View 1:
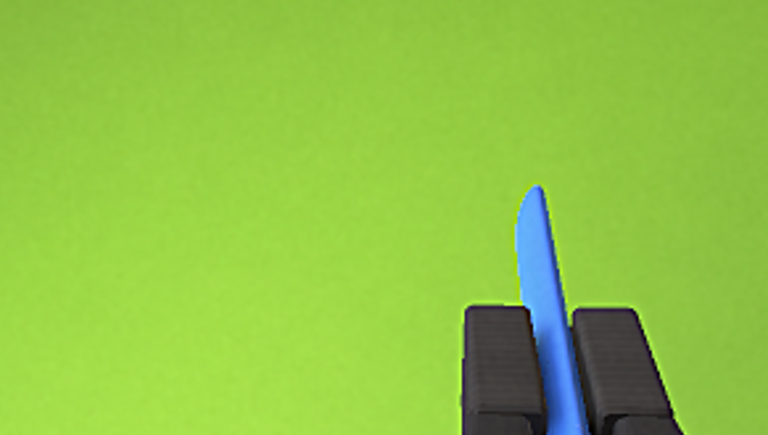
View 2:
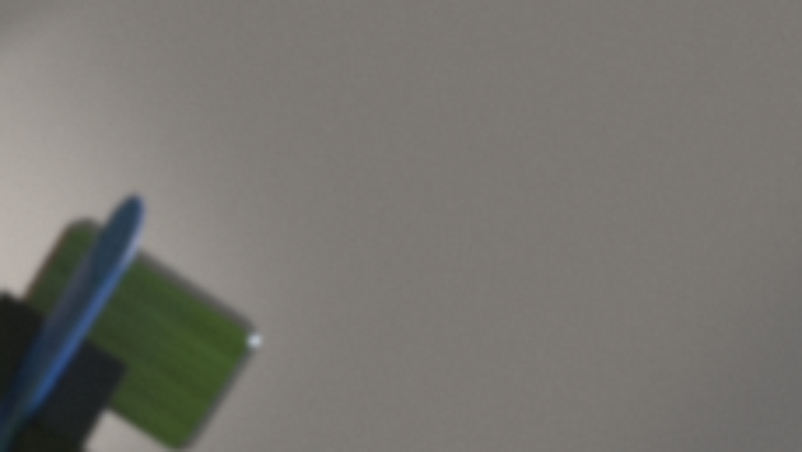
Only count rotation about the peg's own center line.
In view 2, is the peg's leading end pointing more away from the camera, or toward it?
Toward
